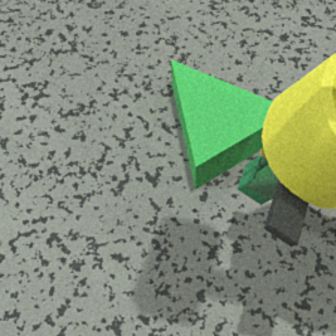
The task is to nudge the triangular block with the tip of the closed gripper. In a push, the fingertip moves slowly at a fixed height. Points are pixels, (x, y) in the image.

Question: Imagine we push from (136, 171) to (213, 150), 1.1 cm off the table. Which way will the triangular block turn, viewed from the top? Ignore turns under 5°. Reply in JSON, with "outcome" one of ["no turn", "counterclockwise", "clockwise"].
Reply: {"outcome": "counterclockwise"}
